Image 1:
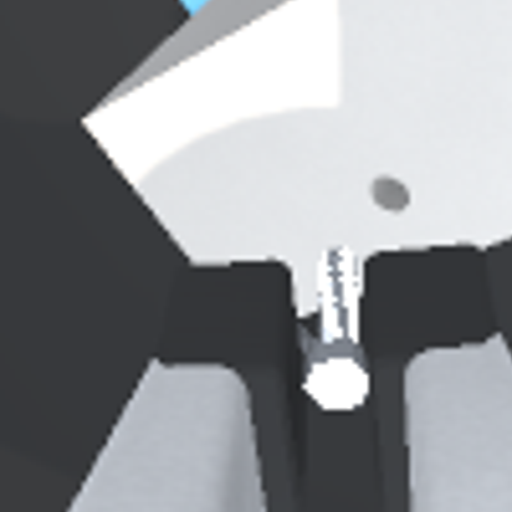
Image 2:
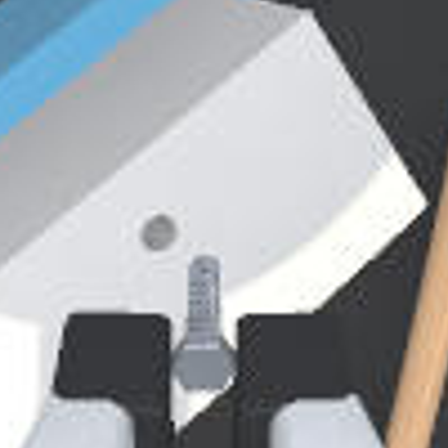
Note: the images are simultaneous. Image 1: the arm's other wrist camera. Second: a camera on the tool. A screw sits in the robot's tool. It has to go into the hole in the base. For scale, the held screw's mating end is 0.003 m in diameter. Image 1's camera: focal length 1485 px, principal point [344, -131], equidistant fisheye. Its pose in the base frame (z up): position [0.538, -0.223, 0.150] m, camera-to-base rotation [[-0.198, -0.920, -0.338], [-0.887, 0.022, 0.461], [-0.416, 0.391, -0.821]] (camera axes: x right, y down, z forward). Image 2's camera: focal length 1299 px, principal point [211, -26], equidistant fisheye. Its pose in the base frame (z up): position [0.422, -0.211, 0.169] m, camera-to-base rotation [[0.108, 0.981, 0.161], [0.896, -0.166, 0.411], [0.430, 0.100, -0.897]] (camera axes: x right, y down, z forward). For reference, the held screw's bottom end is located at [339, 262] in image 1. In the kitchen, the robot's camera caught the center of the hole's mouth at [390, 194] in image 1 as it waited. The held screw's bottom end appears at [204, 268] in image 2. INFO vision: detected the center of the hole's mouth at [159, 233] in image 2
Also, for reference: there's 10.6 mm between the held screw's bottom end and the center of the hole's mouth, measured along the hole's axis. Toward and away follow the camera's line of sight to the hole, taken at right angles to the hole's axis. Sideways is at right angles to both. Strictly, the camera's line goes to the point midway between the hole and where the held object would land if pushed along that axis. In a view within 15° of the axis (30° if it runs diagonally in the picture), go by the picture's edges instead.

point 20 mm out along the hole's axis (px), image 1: [289, 335]
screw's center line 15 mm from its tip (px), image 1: [338, 362]
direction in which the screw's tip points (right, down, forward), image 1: [0.00, -0.25, 0.97]
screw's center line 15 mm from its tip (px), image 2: [203, 351]
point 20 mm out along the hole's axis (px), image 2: [250, 296]
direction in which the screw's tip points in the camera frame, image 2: [0.00, -0.25, 0.97]
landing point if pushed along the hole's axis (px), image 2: [159, 236]
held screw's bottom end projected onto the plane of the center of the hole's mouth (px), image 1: [389, 191]

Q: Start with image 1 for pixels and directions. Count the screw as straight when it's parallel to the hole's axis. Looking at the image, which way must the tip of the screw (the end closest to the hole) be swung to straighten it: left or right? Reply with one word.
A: right

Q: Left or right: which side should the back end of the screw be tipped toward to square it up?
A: Left

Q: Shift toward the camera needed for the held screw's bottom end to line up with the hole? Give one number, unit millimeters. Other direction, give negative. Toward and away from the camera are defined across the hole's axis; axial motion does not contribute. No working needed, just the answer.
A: -0.3

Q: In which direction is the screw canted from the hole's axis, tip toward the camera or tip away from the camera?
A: away
